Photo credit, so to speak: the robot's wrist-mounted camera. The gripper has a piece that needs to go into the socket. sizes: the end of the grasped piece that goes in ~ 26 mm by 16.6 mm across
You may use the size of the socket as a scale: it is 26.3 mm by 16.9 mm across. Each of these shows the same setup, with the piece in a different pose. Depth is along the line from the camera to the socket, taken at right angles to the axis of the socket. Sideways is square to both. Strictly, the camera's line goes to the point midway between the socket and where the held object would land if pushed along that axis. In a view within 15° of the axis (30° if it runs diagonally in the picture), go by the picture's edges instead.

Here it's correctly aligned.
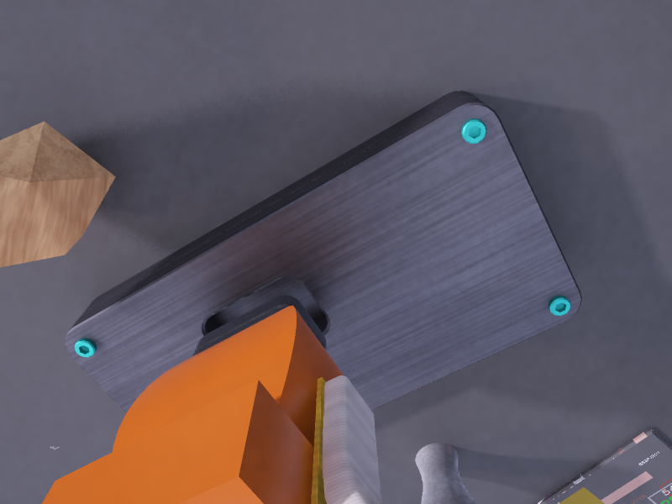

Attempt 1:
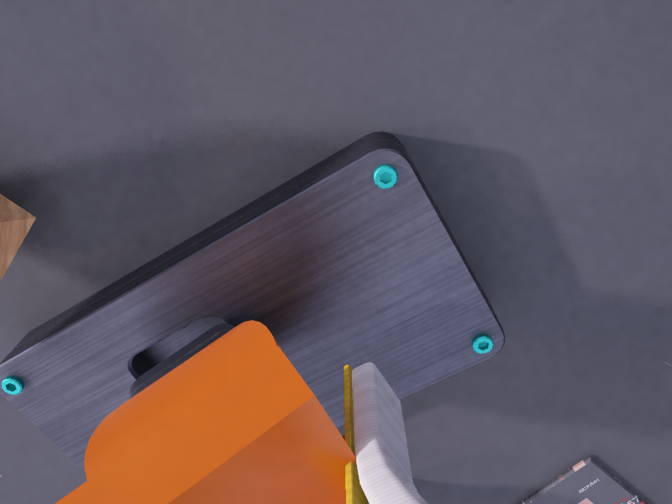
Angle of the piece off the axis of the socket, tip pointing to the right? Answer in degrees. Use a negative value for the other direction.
-16

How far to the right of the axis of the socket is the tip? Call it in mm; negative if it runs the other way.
2.1

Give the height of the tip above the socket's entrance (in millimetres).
5.3 mm

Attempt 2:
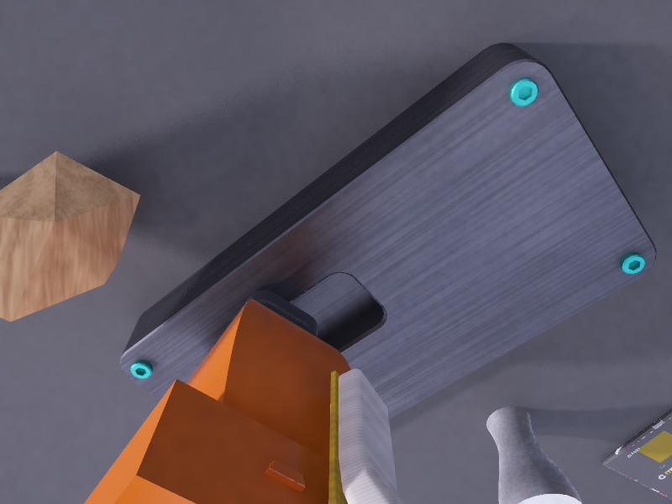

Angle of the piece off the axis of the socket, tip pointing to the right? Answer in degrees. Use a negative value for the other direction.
2

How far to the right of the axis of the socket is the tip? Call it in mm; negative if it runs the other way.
-12.9

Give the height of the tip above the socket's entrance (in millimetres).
1.5 mm

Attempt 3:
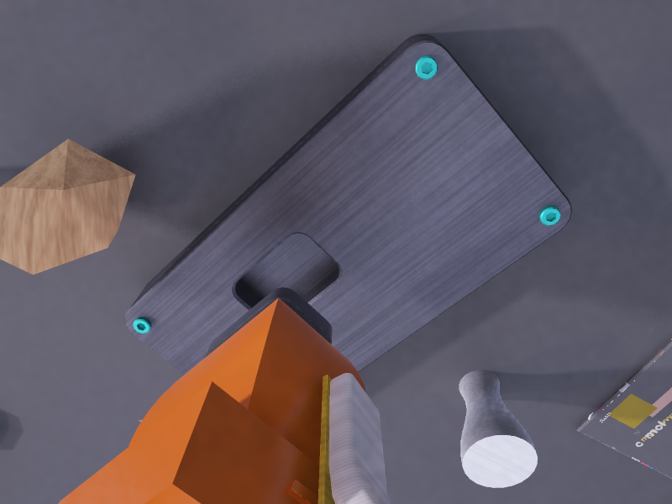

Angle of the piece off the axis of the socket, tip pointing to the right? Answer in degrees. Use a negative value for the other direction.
0

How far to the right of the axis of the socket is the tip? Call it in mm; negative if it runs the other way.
-0.1

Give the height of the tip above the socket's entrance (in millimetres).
24.1 mm

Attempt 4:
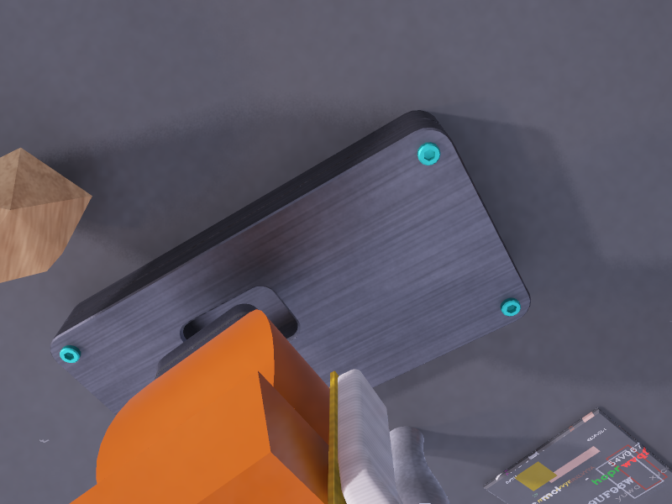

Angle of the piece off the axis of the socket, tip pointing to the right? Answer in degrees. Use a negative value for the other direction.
-9

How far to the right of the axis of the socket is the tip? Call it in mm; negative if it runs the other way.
-2.9

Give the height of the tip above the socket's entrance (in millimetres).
13.6 mm

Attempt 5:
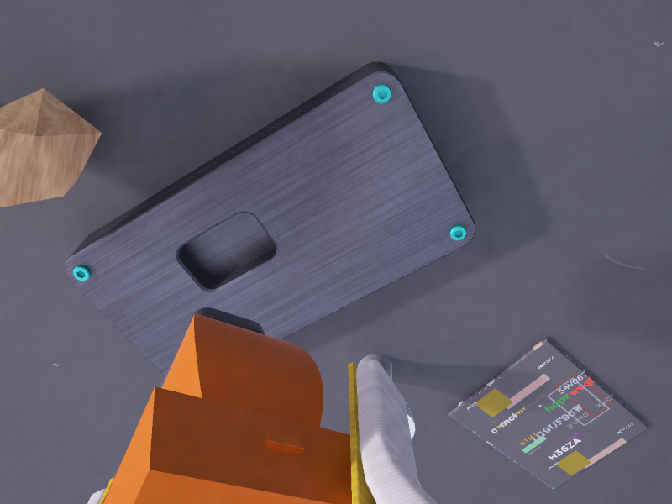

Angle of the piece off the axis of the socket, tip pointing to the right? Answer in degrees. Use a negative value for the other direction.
-10

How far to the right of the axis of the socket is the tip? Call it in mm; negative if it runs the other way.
3.3

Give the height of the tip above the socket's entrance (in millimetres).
43.3 mm

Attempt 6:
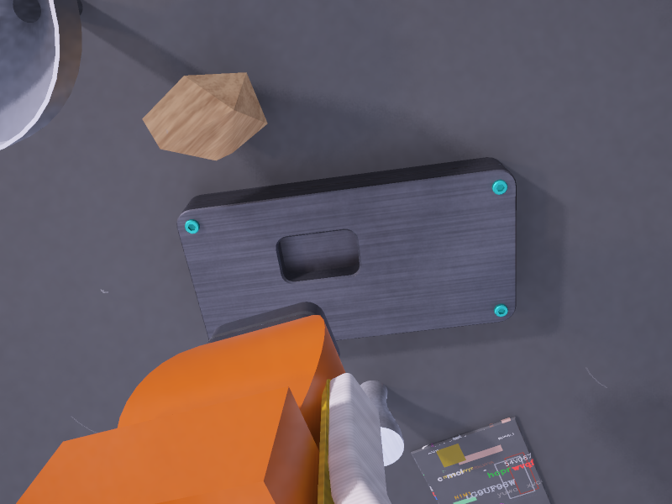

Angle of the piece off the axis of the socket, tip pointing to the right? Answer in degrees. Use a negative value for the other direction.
5

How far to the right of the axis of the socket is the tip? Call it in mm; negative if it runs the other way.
-8.4

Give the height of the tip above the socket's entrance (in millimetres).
64.0 mm

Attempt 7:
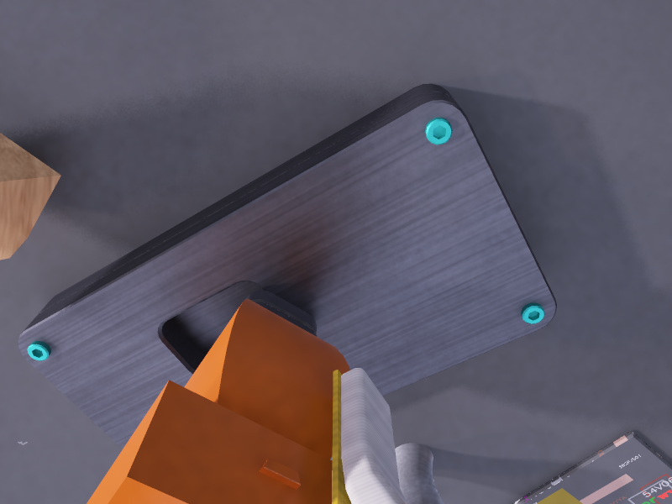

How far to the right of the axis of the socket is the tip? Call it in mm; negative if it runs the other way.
8.0

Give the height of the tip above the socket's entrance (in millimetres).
0.9 mm
